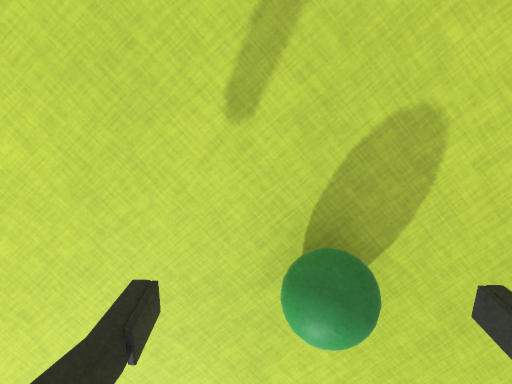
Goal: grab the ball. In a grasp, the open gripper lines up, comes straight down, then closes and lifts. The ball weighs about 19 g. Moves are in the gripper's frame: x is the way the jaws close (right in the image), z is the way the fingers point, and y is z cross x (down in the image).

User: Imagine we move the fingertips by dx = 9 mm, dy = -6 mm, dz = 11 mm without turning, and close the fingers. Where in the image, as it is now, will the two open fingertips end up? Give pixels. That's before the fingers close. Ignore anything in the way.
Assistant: (191, 265) and (484, 270)

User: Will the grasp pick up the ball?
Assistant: No.

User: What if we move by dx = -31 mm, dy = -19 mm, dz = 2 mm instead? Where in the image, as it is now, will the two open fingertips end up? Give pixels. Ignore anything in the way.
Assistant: (66, 241) and (388, 246)

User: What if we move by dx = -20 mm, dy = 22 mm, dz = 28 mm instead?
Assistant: (136, 301) and (380, 305)

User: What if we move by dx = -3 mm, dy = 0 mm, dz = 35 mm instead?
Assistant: (175, 250) and (418, 254)
